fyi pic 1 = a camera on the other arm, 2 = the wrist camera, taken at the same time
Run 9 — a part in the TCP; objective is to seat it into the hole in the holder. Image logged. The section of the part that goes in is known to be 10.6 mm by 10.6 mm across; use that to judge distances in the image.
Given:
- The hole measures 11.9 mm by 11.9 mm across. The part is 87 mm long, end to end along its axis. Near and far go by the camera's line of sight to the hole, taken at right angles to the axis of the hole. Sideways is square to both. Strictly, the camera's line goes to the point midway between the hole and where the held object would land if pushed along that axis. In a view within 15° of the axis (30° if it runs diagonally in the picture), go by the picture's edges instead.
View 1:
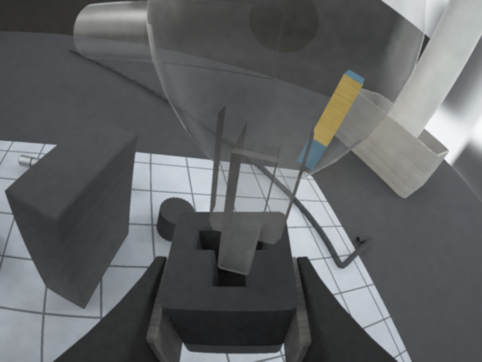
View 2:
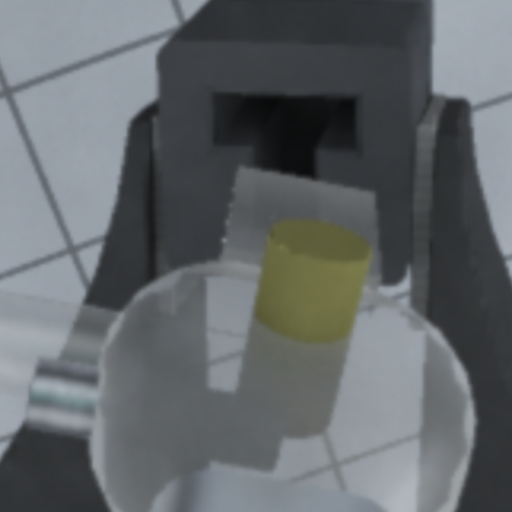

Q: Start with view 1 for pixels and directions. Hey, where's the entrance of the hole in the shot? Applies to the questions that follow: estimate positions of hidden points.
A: (229,254)

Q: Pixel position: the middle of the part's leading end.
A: (240,245)

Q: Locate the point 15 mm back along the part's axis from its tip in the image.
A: (258,154)

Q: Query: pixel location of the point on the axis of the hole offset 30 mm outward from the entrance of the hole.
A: (218,67)

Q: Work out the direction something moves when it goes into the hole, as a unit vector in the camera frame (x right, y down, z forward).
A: [0.01, 0.80, 0.61]

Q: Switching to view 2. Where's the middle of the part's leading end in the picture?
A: (293,235)

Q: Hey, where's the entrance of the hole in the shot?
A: (283,165)

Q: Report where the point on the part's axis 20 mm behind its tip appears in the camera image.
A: (286,348)

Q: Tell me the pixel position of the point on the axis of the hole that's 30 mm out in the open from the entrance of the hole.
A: (202,322)

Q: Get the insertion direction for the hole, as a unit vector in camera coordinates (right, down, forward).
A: [0.16, -0.49, 0.86]

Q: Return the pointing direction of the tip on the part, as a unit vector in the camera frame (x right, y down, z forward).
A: [0.02, -0.49, 0.87]

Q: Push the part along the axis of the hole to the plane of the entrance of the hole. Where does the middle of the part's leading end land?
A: (307,205)

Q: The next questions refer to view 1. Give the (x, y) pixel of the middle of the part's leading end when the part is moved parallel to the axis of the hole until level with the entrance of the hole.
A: (241,271)

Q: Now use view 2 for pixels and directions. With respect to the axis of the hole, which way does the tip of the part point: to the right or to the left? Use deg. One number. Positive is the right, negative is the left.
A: -7

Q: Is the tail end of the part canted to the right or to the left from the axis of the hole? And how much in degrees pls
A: right, 7 deg

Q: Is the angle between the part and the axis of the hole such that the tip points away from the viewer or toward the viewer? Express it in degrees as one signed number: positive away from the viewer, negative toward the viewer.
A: 4

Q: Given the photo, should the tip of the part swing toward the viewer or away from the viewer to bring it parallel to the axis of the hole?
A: toward

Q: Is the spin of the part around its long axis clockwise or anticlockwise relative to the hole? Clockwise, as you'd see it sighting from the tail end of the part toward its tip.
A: clockwise

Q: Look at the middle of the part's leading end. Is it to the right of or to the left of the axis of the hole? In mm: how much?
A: right, 3 mm

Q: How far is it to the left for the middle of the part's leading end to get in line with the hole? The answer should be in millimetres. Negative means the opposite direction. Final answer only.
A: 3

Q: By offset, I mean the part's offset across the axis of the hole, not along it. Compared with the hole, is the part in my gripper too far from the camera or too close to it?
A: It's too far from the camera.

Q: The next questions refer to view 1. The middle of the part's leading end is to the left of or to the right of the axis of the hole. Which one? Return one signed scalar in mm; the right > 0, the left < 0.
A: 2

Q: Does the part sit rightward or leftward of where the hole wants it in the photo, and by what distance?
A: Rightward, 2 mm
